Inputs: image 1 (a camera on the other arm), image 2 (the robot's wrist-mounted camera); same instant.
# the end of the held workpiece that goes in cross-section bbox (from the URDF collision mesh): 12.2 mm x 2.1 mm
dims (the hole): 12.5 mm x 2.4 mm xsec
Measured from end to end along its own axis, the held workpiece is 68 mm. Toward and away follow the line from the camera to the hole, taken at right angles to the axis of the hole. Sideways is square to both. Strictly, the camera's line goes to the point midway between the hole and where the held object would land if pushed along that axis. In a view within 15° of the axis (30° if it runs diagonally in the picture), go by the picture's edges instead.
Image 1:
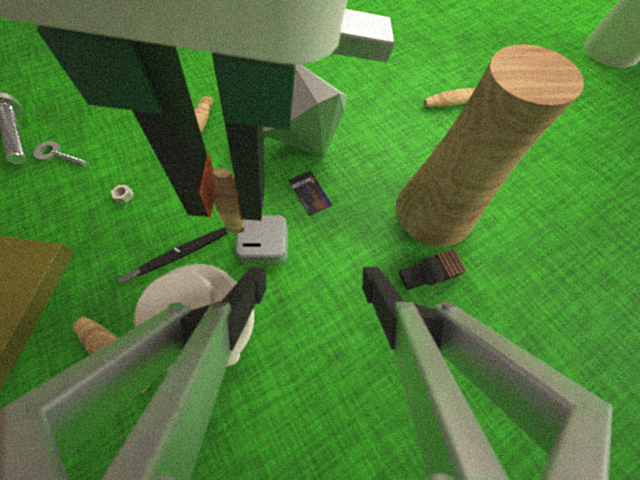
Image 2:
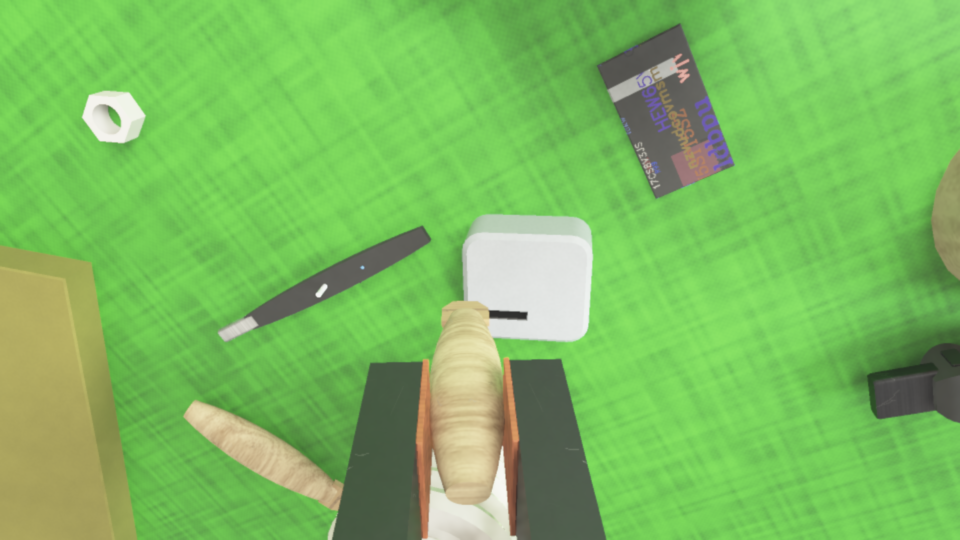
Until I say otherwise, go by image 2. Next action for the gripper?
Tilt the held workpiece's tail end 9° left, pivoting on its tip. Move the held workpiece 11.4 mm right and 4.7 mm away from the camera. Then slide it straight in.

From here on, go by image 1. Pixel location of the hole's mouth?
[251, 245]

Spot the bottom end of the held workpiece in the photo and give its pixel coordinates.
[236, 232]

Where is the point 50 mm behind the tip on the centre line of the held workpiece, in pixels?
[226, 193]

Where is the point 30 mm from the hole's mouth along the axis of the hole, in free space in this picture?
[241, 226]

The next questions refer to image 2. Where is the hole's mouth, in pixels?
[504, 315]

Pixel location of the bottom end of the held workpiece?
[465, 302]

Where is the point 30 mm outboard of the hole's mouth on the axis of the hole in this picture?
[492, 377]

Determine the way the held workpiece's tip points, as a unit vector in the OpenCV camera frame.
[-0.03, -0.45, 0.89]

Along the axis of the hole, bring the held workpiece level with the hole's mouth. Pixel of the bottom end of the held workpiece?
[468, 291]

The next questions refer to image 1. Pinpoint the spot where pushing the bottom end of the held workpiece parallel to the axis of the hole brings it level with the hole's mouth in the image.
[238, 236]
